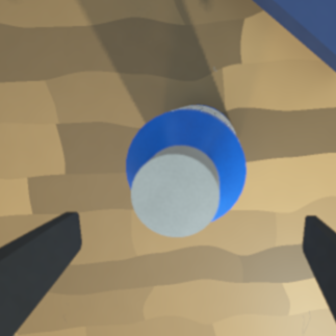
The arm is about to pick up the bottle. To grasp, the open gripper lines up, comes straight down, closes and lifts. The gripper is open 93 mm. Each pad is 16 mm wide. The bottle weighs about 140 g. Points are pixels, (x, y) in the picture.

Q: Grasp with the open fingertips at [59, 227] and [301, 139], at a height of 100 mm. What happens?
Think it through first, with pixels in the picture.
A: Way in: clear.
The fingers overlap it by 12 mm from their tips.
Width at the pads: 27 mm
Once gripped, the pads press on it head-on.
Weight: about 140 g
Center of mass: [192, 157], 1 mm horizontally from the middle of where it's gripped
The pads can hold that.
Answer: It's held firmly, and lifts cleanly.
